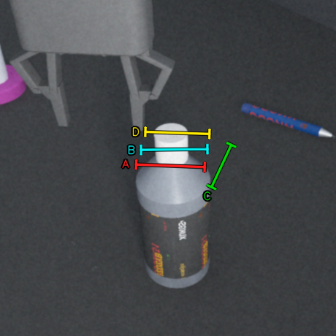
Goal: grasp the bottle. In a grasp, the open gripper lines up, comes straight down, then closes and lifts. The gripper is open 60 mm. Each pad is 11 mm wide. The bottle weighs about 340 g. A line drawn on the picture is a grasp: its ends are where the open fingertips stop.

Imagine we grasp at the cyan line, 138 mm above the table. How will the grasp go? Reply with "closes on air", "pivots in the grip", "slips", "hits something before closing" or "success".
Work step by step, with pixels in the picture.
Open fingertips: (141, 149) and (207, 149)
Way in: clear.
The fingers overlap it by 30 mm from their tips.
They meet a corner or a slope.
That's too steep for friction to hold.
Answer: slips
